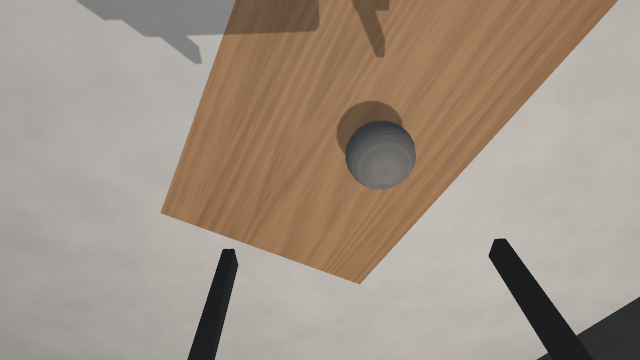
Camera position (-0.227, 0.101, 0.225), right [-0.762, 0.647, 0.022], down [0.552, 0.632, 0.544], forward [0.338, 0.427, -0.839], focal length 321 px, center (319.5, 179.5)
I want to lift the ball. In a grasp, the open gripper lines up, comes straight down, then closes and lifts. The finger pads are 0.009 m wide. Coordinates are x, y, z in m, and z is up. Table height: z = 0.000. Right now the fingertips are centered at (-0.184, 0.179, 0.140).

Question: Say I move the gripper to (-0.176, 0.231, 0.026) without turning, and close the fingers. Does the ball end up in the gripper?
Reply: No.

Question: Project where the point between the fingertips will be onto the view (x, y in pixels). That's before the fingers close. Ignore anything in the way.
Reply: (374, 182)

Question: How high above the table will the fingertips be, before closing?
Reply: 0.026 m
